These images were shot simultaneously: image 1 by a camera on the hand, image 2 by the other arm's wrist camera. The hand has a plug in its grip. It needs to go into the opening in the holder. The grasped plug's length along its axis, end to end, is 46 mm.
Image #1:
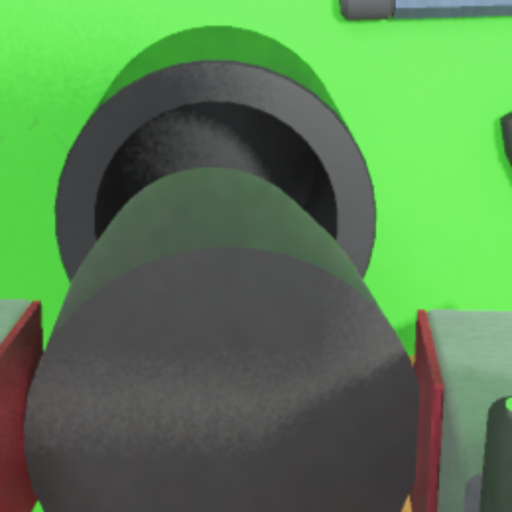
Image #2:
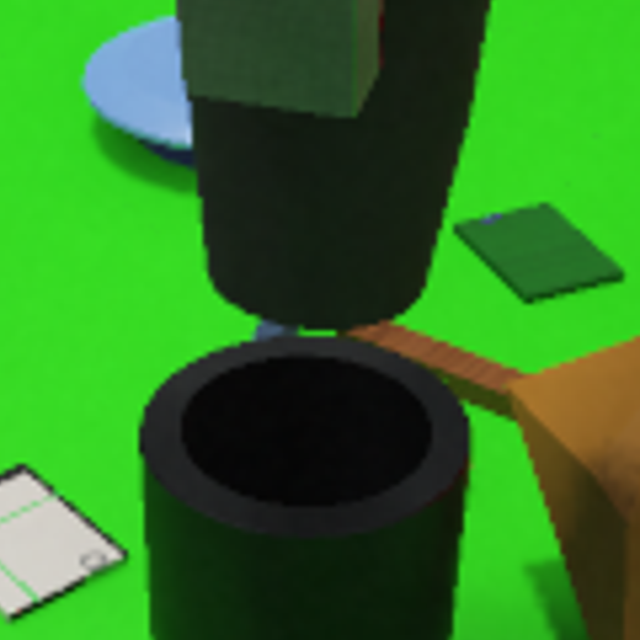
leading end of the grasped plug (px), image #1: [211, 278]
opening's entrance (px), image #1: [216, 223]
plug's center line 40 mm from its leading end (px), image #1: [224, 412]
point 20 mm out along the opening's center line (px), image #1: [215, 261]
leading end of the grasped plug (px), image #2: [316, 271]
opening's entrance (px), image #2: [306, 427]
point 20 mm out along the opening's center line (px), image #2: [309, 298]
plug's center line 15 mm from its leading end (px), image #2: [325, 159]
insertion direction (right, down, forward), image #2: [-0.03, 0.74, 0.67]
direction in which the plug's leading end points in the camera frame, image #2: [-0.07, 0.76, 0.65]
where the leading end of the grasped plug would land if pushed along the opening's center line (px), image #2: [312, 430]
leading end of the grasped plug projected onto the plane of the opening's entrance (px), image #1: [213, 230]
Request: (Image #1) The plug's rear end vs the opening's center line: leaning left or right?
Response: right
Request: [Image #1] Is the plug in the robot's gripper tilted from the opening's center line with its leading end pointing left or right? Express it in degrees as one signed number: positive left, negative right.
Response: 2
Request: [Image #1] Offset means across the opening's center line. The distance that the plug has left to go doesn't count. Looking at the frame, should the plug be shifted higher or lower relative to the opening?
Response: Higher
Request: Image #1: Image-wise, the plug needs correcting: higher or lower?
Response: Higher
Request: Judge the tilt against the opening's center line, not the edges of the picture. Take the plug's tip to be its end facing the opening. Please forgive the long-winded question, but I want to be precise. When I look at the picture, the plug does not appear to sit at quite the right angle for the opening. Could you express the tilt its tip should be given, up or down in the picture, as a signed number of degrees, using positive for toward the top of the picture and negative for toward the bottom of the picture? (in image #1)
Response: -2°
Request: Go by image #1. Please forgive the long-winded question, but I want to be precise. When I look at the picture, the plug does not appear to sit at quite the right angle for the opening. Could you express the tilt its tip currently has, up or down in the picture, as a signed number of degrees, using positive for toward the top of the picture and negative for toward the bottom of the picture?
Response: +2°
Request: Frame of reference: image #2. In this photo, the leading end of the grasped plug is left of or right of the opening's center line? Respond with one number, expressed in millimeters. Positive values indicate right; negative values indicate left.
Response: 0.8
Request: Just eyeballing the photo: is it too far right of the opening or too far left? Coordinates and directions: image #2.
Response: It's too far right.
